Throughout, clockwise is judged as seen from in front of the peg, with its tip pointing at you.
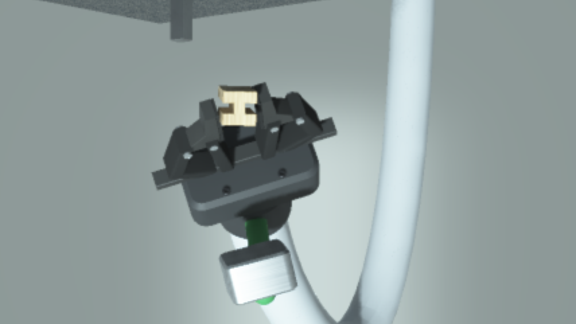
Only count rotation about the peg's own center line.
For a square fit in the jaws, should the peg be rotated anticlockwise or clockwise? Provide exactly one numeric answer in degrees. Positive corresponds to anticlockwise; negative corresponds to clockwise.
18
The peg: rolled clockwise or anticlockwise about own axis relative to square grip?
Clockwise
